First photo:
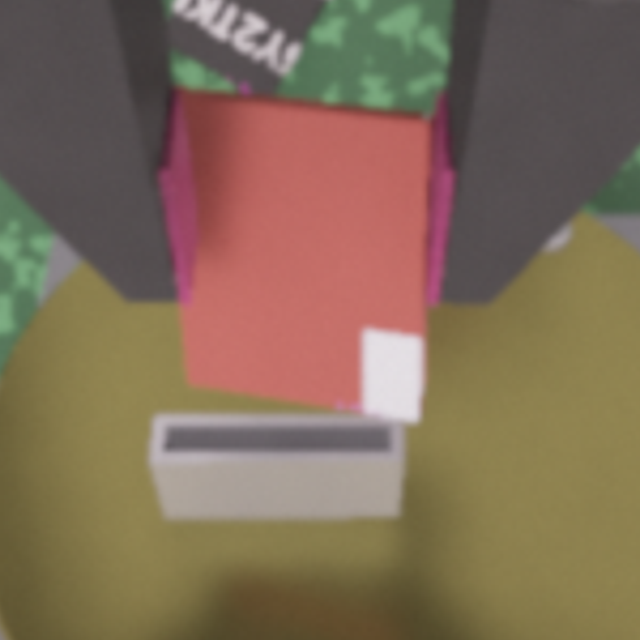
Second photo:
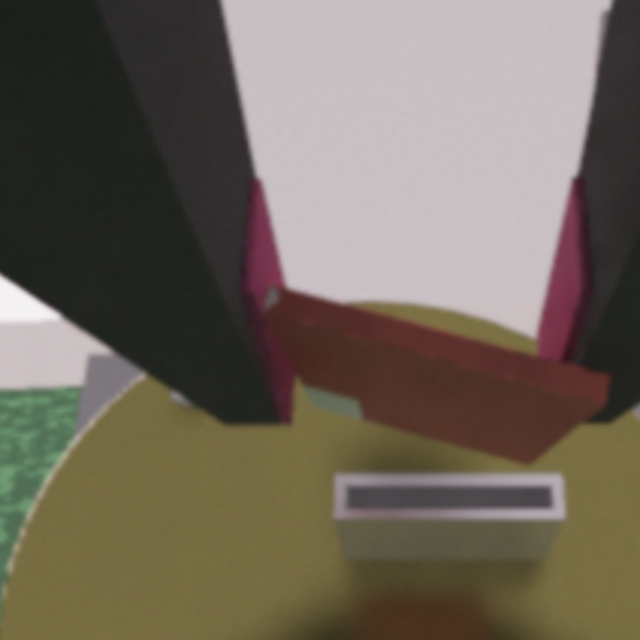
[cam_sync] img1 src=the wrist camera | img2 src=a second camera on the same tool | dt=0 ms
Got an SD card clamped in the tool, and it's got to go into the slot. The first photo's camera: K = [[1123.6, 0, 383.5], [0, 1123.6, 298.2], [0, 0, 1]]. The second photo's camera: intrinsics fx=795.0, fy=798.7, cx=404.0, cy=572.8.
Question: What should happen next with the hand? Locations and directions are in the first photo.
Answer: Tilt the SD card's back end 19.7° toward the camera, pivoting on its leading end. Roll it 15.1° counterclockwise, as seen from its back end. Move the SD card 3 mm left and 3 mm away from the camera. Then slide it straight in.

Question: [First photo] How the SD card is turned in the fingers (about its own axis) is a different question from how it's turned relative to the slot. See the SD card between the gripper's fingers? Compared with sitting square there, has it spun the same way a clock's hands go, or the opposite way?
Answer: It has spun the same way as a clock's hands, by 15.3°.

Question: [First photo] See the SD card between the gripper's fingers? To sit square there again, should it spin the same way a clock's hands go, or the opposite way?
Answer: It should spin the opposite way to a clock's hands, by 15.3°.
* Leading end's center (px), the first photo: (304, 397)
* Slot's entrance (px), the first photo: (278, 438)
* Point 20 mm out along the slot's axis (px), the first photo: (269, 334)
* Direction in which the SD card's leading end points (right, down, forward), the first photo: [-0.01, 0.84, 0.55]
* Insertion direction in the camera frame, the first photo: [-0.03, 0.60, 0.80]
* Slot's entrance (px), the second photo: (449, 497)
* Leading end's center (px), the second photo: (424, 427)
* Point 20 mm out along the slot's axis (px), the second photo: (458, 410)
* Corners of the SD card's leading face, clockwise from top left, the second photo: (319, 388), (534, 447), (529, 466), (314, 407)
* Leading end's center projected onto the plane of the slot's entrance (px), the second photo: (422, 479)
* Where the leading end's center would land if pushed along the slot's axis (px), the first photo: (306, 457)
